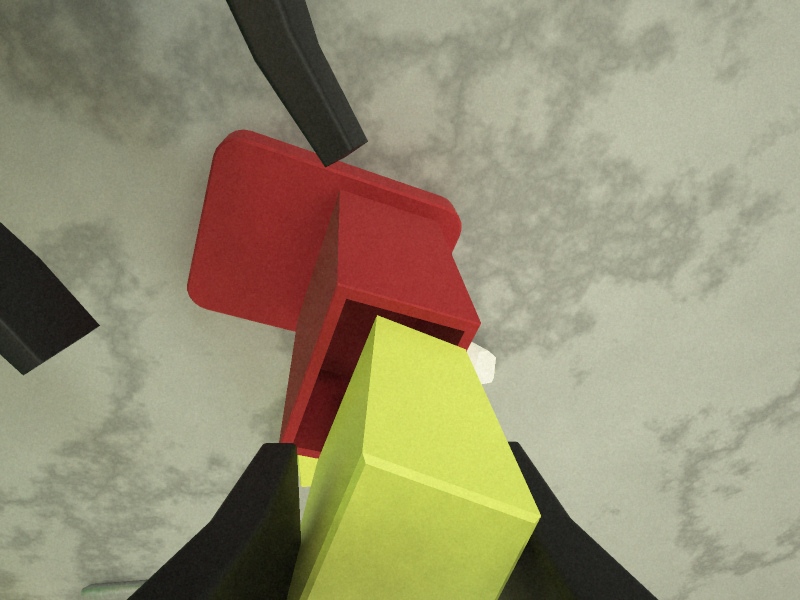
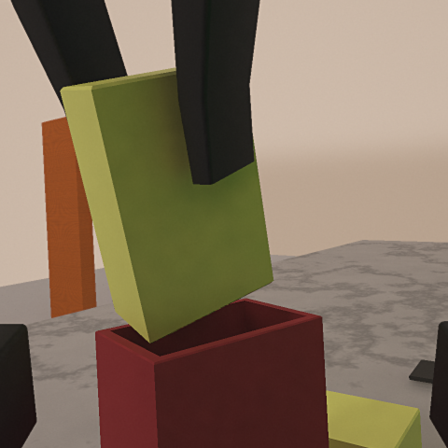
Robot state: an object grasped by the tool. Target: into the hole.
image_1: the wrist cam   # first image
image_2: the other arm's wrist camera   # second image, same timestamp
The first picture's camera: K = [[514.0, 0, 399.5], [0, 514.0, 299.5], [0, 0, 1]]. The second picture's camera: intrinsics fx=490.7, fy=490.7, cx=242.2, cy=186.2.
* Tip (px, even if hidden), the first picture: (389,405)
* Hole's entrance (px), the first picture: (373,391)
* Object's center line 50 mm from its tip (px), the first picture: (388,545)
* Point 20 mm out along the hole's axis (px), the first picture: (378,449)
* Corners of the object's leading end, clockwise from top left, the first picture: (378,318), (461,350), (399,486), (321,458)
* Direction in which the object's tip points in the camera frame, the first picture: [-0.02, -0.22, 0.98]
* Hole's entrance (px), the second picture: (210,323)
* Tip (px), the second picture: (196,298)
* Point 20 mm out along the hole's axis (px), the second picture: (206,254)
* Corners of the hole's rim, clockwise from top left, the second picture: (109,330), (244,300), (307,316), (159,356)
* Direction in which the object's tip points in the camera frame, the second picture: [0.15, 0.95, 0.28]
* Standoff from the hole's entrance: 7.2 mm
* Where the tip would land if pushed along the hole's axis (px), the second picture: (197,323)
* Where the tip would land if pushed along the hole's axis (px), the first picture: (387,386)
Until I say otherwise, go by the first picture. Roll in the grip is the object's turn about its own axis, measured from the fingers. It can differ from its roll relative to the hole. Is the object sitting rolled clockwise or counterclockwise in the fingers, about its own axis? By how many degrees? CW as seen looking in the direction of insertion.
Clockwise, 22°
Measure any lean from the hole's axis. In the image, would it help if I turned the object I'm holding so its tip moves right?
No
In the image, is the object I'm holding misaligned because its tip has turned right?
Yes
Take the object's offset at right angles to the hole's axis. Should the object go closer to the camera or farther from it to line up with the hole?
Farther
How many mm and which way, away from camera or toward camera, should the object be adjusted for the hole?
1.2 mm away from the camera.
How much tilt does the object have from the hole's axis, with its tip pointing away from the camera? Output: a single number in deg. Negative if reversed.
17
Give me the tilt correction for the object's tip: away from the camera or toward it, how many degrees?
Toward the camera, 17°
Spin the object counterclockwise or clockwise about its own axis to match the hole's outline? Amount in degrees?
Counterclockwise, 2°
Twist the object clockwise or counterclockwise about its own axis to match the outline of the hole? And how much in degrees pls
Counterclockwise, 2°
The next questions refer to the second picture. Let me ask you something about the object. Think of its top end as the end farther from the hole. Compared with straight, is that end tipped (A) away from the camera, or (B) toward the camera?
B
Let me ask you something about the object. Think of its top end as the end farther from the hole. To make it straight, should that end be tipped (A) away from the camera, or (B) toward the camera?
A
